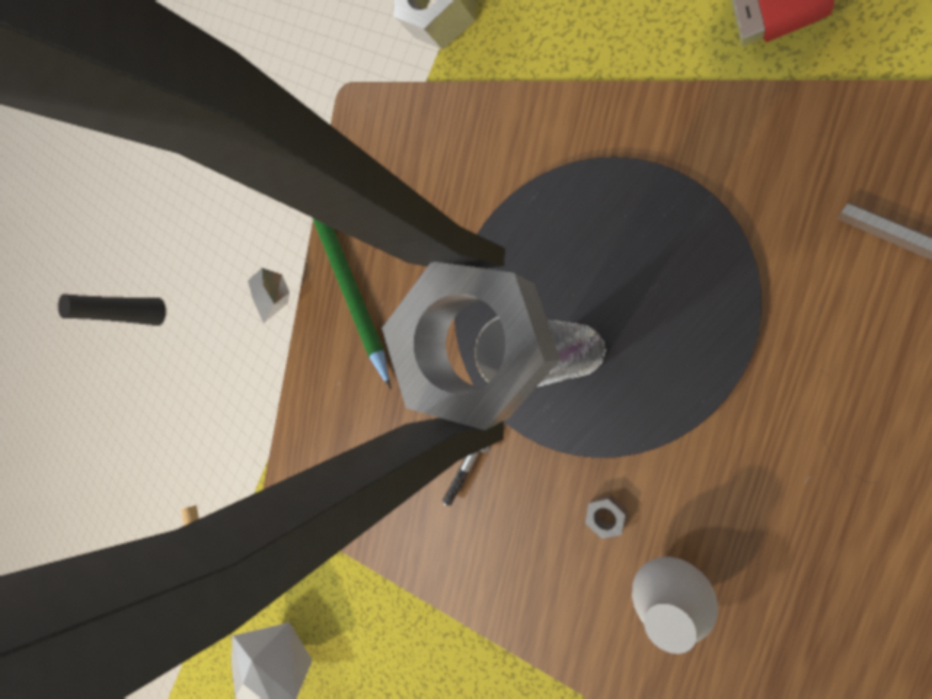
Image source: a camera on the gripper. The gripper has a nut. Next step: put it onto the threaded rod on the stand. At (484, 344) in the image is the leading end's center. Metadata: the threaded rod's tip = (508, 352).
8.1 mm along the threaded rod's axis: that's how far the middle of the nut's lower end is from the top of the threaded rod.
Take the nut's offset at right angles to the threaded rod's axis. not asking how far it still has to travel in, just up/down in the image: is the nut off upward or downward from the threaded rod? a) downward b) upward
b

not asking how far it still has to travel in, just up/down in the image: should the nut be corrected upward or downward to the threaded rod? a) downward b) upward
a

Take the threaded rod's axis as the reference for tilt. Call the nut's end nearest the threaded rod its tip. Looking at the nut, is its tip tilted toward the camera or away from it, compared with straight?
away

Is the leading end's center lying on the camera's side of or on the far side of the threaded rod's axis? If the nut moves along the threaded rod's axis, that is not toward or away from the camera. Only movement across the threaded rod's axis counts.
Far side
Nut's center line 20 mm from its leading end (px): (458, 343)
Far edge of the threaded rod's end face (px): (475, 353)
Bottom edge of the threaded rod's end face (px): (508, 389)
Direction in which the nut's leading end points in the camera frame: [0.39, 0.01, 0.92]
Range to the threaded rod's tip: 14.3 cm
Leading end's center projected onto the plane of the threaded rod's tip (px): (496, 344)
